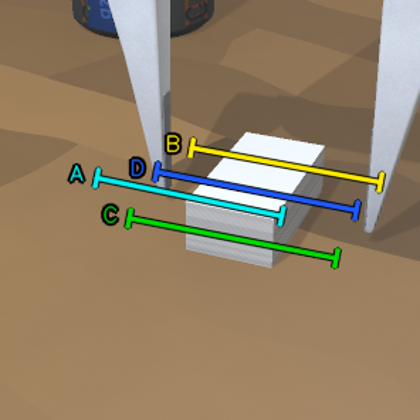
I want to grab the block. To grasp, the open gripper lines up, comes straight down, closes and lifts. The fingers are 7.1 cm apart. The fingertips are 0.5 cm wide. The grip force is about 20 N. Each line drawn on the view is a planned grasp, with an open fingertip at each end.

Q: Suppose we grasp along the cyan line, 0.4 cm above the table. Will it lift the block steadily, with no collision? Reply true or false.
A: false
